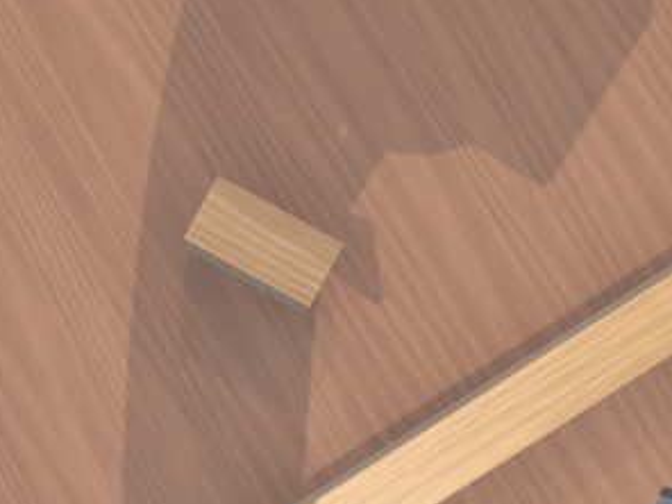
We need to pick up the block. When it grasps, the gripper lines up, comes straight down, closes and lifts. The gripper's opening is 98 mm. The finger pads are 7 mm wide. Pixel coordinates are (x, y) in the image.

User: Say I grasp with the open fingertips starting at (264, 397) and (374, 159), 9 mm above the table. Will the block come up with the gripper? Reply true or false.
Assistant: true
